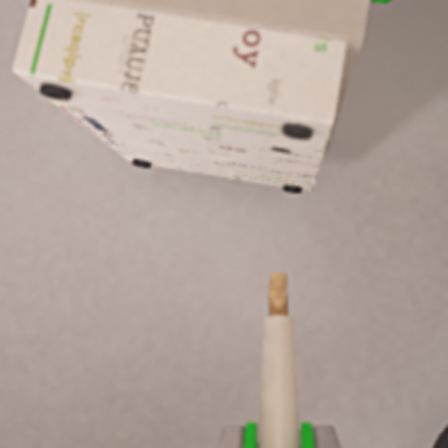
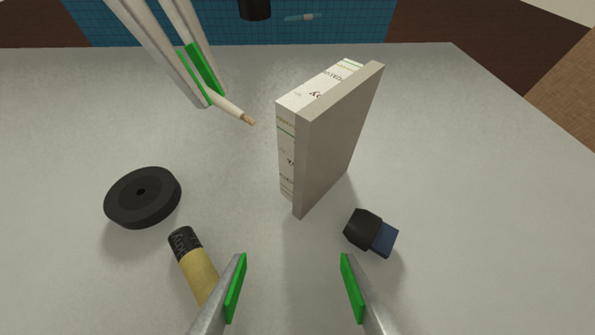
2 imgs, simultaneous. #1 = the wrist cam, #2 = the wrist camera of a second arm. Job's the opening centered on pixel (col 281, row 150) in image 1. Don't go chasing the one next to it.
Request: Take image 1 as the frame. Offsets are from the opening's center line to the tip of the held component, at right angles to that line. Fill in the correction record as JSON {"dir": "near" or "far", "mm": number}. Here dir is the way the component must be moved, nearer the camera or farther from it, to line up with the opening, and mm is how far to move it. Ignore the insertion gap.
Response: {"dir": "near", "mm": 3.7}

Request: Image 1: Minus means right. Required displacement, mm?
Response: 3.6 mm

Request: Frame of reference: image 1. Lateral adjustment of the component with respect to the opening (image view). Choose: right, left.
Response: Left

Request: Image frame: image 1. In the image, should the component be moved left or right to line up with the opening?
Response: Left

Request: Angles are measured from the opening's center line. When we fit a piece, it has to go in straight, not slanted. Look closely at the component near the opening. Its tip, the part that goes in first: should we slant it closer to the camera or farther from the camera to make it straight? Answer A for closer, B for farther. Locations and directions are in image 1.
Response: A

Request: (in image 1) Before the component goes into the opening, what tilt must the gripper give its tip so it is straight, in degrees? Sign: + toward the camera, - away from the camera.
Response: +11.5°

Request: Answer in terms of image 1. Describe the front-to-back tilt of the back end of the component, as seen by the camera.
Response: Leaning toward the camera

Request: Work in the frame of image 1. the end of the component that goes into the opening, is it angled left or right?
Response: left

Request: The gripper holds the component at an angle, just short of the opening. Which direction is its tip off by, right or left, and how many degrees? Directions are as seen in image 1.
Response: Left, 9.5 degrees
